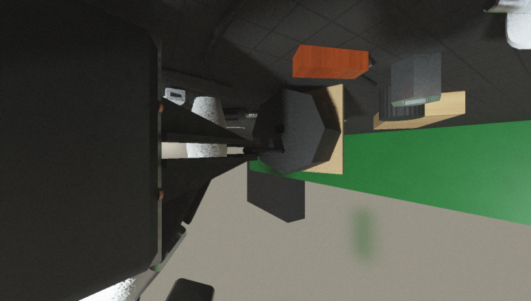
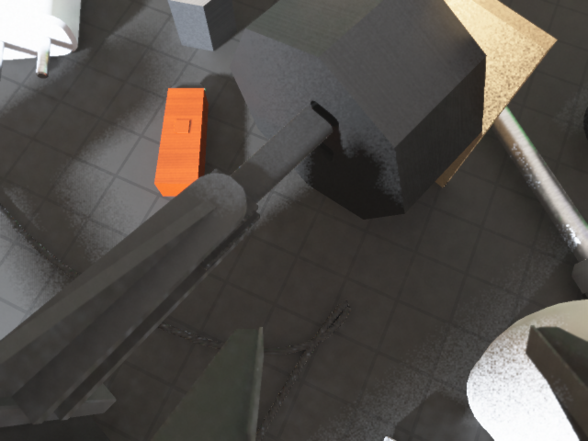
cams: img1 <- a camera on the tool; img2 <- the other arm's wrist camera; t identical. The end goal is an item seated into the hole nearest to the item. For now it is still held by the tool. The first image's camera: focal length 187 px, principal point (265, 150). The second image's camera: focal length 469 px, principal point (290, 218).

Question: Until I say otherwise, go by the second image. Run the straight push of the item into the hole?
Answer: Yes. It's lined up and straight, so push it straight in.
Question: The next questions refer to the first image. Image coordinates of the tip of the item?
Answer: (277, 150)
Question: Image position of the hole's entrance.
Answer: (279, 150)
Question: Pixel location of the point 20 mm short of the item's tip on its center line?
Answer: (262, 150)
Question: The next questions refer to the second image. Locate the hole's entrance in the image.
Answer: (324, 114)
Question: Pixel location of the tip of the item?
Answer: (318, 119)
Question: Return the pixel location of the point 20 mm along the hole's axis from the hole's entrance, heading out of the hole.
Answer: (273, 161)
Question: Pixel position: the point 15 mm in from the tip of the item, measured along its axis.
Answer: (280, 155)
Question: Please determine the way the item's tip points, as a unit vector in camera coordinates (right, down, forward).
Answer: [0.69, -0.68, 0.24]
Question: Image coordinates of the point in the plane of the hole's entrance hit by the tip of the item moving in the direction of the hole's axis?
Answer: (324, 114)
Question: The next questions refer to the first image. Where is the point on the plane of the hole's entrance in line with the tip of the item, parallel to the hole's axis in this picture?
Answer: (279, 150)
